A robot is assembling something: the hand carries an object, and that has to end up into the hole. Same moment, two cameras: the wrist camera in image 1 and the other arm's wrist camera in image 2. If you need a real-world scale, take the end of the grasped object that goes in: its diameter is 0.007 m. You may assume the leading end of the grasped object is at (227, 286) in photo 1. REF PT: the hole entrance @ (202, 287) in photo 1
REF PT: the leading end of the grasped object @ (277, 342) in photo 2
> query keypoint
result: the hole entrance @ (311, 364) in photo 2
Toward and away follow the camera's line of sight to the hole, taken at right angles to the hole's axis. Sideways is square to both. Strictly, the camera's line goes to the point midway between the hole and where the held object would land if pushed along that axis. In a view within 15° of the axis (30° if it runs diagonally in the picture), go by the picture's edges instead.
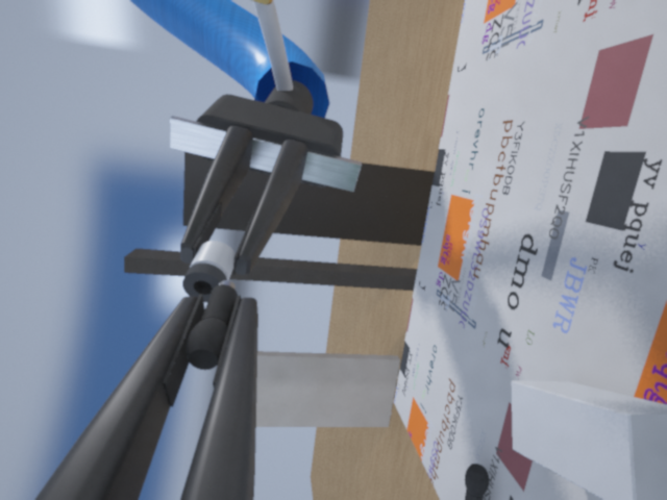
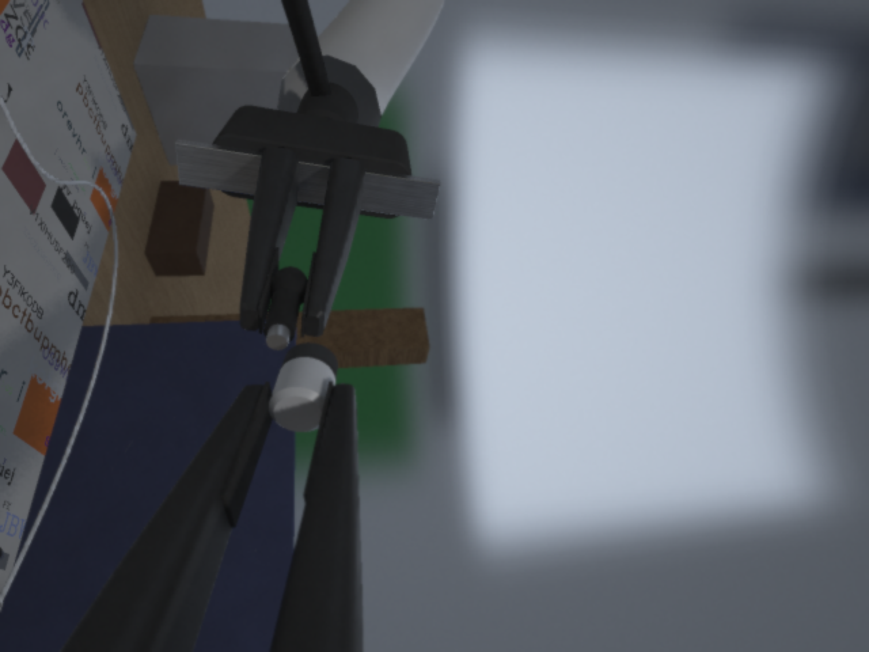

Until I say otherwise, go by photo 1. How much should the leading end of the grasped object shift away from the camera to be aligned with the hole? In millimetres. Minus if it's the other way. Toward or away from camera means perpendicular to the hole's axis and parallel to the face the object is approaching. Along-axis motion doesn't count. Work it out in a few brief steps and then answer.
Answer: Photo 1: tip at (227, 286), hole at (202, 287)
Photo 2: tip at (277, 342), hole at (311, 364)
Let g be the gap along the axis, d the offset away from photo 1's camera, and s the offset to the right in photo 1
s ≈ 9.0 mm
In photo 1 it looks -4.0 mm out along the axis: 0.73 g + 0.69 d - 0.02 s = -4.0
In photo 2 it looks 4.3 mm out along the axis: 0.62 g - 0.67 d - 0.42 s = 4.3
Solving: g = 3.3 mm, d = -9.0 mm
=> 9.0
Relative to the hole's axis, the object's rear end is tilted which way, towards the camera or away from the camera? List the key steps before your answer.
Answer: Tip at (227, 286)
30 mm back along its center line: (209, 339)
If it were straight, that would be at (204, 344)
The difference has a component of 6.0 px towards the camera
At about 1.82 px/mm, that's 6.0 / 1.82 = 3.3 mm
Its rear end leans asin(3.3 / 30) = 6° that way, so its tip points away from the camera
=> towards
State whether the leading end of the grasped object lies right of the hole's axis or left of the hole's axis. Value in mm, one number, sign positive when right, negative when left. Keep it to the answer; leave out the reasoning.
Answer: 9.0
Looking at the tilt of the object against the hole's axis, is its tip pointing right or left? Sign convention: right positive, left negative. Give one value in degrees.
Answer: -2
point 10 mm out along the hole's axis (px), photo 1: (195, 304)
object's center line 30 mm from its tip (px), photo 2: (288, 290)
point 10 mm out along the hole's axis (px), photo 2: (316, 346)
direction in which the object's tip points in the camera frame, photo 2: [0.09, 0.62, -0.78]
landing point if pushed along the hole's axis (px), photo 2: (274, 348)
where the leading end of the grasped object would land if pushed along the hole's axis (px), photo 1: (229, 281)
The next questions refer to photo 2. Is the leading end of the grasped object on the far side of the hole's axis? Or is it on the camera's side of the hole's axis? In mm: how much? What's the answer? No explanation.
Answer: camera's side, 2.2 mm
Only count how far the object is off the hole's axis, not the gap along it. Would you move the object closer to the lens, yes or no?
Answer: No
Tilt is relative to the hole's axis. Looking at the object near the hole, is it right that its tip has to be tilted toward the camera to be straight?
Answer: Yes
